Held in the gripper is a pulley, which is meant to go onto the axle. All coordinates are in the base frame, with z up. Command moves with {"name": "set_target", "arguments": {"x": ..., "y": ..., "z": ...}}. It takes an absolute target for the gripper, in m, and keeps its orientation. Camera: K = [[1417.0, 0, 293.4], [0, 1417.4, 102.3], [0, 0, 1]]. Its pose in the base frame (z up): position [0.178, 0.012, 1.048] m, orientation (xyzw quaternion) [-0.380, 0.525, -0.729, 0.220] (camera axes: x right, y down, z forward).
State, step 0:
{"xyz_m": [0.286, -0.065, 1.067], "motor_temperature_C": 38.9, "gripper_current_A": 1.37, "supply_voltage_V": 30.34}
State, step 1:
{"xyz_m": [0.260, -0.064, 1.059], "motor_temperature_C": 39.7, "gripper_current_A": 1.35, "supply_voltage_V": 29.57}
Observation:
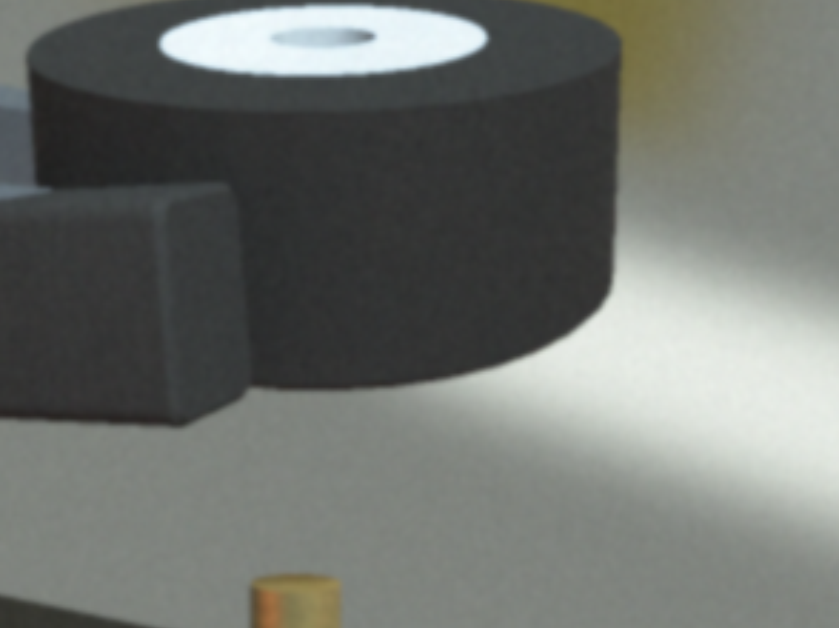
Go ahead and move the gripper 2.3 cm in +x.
{"name": "set_target", "arguments": {"x": 0.283, "y": -0.064, "z": 1.059}}
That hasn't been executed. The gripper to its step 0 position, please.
{"name": "set_target", "arguments": {"x": 0.286, "y": -0.065, "z": 1.067}}
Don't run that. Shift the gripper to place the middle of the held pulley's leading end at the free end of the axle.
{"name": "set_target", "arguments": {"x": 0.255, "y": -0.067, "z": 1.036}}
